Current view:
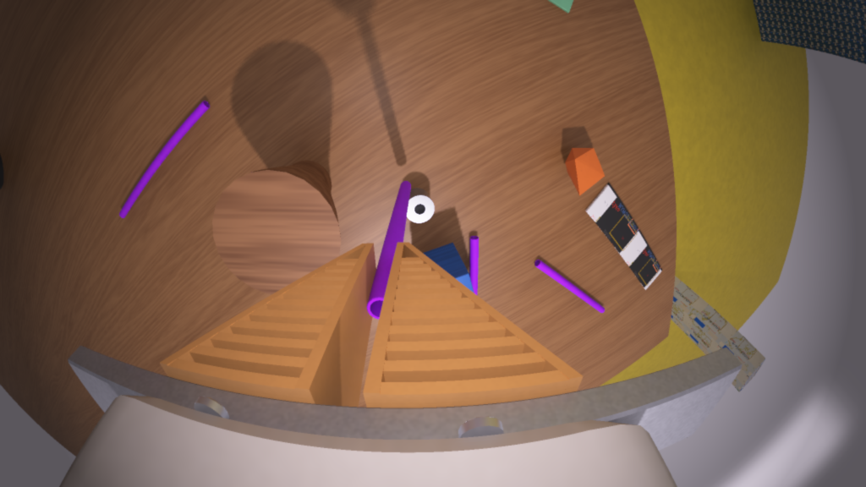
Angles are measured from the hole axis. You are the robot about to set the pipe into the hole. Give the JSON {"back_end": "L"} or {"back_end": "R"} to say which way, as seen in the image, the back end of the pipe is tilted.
{"back_end": "L"}
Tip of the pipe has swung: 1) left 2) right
2
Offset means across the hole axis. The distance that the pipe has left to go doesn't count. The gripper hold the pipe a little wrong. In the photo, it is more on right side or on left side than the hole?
Left side
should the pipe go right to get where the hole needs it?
yes
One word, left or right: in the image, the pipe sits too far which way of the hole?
left
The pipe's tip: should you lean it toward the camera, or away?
toward
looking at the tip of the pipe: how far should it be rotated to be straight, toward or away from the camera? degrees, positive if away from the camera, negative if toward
-7°
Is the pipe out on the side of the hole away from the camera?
No
